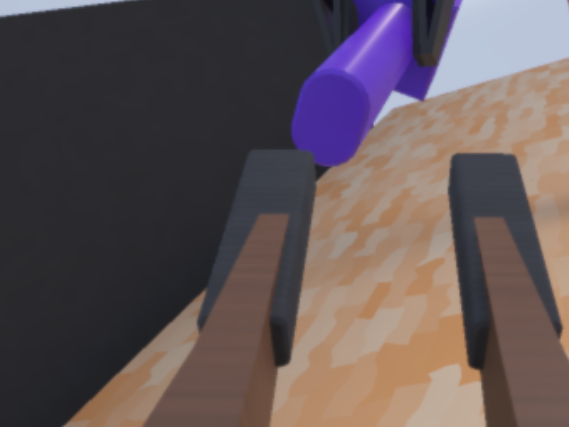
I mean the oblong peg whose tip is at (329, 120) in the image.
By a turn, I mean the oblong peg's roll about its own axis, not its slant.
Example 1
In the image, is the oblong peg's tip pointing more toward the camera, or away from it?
toward

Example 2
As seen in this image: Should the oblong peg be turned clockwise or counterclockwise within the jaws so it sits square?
counterclockwise

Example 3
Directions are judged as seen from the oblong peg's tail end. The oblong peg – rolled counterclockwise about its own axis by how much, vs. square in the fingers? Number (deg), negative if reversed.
+26

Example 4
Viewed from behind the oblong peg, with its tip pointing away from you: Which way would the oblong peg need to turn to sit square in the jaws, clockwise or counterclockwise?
clockwise

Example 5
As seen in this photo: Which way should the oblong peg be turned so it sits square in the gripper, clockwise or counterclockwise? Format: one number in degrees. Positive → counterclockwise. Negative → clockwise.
+26
